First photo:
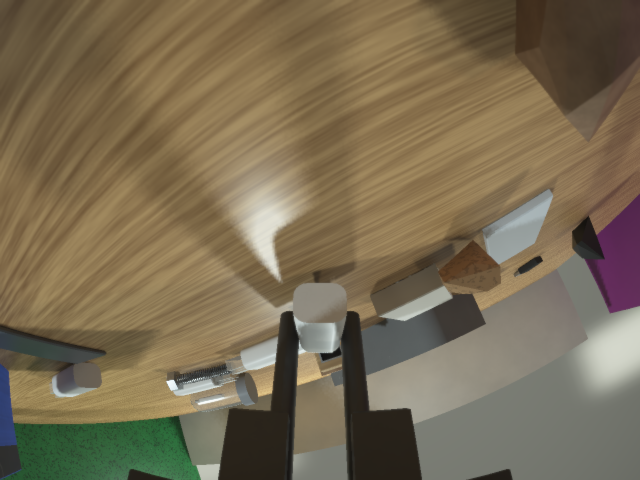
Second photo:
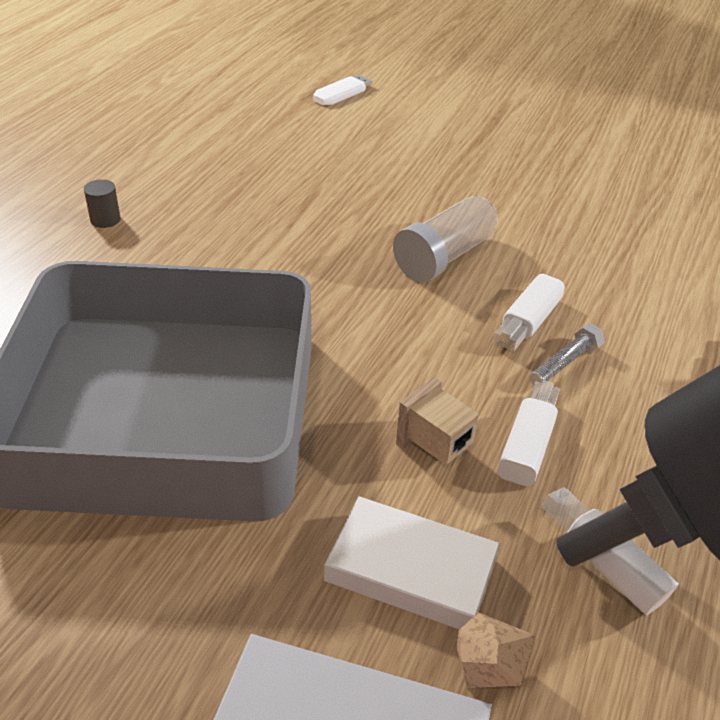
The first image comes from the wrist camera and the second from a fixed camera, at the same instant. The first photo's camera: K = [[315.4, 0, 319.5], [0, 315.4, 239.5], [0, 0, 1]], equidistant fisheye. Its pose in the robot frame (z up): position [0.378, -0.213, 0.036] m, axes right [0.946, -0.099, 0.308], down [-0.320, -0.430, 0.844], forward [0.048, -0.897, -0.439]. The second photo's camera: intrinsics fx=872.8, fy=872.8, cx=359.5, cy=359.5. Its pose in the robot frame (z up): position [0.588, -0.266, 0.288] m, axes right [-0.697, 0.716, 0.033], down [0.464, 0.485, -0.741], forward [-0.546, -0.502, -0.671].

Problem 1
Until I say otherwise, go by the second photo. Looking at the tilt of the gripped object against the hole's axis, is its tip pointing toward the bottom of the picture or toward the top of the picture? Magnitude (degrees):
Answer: 9° up
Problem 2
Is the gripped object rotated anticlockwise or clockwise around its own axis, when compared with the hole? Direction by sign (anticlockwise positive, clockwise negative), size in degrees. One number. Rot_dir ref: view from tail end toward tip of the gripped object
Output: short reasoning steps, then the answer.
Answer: Across its tip, its midline runs from (547, 504) to (557, 488)
Matched to the hole, that would run from (550, 502) to (555, 489)
So it's rolled about 18° clockwise
So: -18
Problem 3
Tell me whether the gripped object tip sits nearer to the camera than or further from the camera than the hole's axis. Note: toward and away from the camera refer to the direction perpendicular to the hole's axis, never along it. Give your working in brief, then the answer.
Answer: Tip at (552, 496), hole at (462, 439)
Gap along the axis ≈ 44.8 mm
Pushed straight in, it lands at (465, 437)
Its miss has a component of 1.0 px further from the camera
Scale that way ≈ 0.88 px/mm
Offset = 1.0 / 0.88 = 1.1 mm
So: Further
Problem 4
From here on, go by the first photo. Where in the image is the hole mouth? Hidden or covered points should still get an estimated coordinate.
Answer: (330, 352)
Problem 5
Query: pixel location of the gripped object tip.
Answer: (319, 345)
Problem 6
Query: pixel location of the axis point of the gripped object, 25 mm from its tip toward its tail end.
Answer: (319, 330)
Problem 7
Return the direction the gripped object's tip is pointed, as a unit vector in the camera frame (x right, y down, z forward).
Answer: [0.00, 0.54, 0.84]
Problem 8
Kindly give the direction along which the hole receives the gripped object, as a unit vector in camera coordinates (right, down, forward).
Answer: [0.10, 0.43, 0.90]
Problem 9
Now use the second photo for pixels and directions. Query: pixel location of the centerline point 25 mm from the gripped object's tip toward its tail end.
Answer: (599, 540)
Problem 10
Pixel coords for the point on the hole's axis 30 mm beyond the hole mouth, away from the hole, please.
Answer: (519, 478)
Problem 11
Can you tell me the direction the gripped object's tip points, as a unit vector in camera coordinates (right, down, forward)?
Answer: [-0.61, -0.60, 0.51]
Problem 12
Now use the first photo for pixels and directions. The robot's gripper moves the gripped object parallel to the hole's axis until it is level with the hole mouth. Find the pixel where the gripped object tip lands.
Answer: (327, 353)
